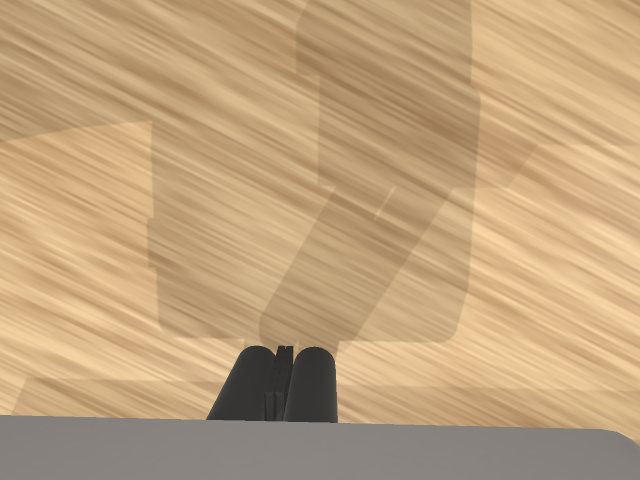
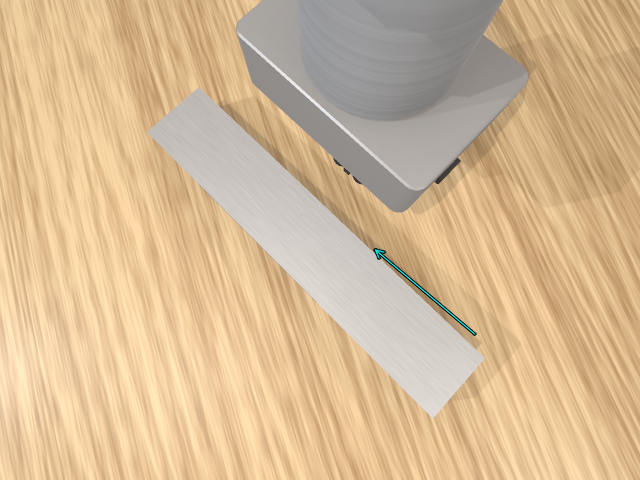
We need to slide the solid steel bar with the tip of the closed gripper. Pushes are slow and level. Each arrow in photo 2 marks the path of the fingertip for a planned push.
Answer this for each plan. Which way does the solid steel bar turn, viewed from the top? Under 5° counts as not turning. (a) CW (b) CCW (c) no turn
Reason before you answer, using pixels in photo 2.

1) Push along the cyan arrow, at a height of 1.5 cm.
Center of mass: [306, 242]
Path: [474, 334] to [375, 250]
Looking along the push, its line passes 2.2 cm right of the center of mass.
The fingertip meets that side 87° from head-on, so it slides along it, and the force ends up near the center of mass.
Answer: c
